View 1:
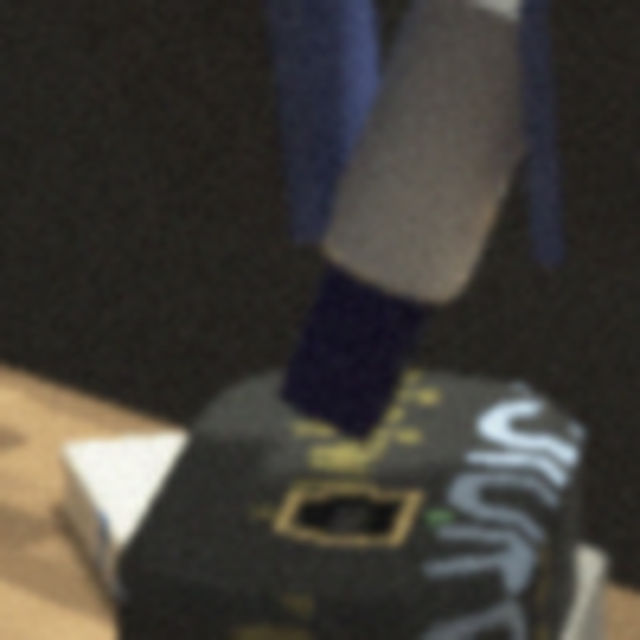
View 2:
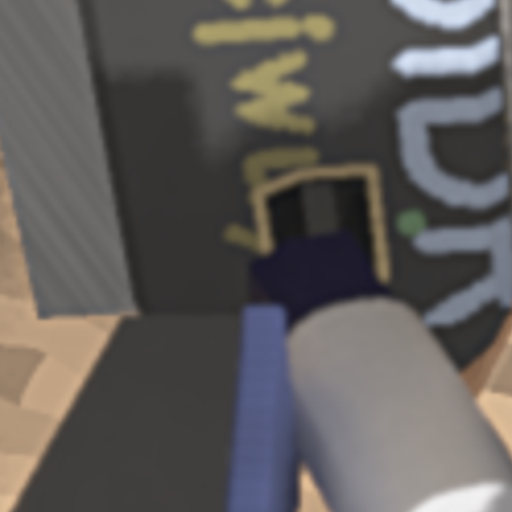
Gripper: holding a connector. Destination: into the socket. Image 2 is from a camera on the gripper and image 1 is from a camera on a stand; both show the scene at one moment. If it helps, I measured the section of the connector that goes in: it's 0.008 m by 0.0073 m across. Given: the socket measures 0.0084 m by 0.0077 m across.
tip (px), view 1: (331, 409)
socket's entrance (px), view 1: (346, 515)
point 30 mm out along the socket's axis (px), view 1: (339, 109)
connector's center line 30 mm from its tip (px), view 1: (484, 32)
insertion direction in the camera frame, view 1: [-0.05, 0.89, 0.46]
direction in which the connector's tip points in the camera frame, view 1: [-0.41, 0.81, 0.42]
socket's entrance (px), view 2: (320, 226)
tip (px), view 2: (298, 286)
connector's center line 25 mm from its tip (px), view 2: (417, 481)
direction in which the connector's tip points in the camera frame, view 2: [-0.36, -0.52, 0.78]
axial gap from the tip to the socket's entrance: 8.0 mm
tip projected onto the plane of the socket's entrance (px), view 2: (307, 227)
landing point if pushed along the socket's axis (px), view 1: (333, 514)
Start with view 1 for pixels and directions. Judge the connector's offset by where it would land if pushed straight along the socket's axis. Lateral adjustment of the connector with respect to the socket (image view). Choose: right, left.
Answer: Right
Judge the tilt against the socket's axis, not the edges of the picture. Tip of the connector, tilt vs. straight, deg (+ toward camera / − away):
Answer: -3°
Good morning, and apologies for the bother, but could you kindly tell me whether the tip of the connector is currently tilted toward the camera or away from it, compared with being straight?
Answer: Away
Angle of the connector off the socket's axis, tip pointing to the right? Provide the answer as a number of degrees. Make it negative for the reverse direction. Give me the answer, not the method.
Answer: -21
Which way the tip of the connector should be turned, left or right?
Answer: It should be turned to the right.
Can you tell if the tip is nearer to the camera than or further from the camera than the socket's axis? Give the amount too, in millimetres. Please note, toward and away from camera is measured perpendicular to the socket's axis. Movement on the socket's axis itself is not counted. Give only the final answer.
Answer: further, 0.2 mm
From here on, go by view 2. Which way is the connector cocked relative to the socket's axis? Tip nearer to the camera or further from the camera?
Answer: further
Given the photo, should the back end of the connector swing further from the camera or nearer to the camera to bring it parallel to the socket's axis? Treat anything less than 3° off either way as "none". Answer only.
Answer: further
